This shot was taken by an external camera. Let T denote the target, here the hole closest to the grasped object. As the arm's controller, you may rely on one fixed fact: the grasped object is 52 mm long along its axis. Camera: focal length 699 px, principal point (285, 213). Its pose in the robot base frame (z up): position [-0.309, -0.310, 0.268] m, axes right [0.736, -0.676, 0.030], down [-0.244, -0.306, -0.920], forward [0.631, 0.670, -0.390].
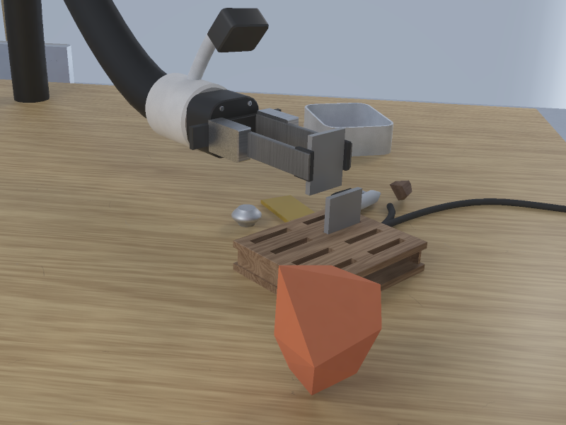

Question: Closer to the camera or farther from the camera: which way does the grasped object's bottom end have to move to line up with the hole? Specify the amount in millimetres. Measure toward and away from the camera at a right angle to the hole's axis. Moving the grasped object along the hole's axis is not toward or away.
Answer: Hard to tell from this view: probably between 3.0 mm closer and 7.0 mm farther. A closer look or another angle would help.
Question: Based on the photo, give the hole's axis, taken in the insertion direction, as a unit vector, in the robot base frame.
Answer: [0.00, 0.00, -1.00]
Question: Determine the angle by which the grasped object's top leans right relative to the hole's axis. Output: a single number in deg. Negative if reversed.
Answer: 0
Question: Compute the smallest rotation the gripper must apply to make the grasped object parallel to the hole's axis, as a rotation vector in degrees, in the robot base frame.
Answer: [0, 0, 0]
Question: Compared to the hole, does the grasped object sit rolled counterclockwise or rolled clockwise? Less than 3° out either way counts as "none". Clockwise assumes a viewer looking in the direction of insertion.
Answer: none
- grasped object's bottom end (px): (323, 189)
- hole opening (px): (321, 217)
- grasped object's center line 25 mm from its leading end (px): (325, 162)
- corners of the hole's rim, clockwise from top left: (301, 222), (335, 210), (340, 213), (307, 225)
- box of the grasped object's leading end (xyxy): [305, 184, 341, 195]
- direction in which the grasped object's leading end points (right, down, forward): [-0.03, 0.92, 0.39]
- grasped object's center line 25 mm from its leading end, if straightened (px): (325, 162)
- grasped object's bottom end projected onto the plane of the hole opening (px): (322, 217)
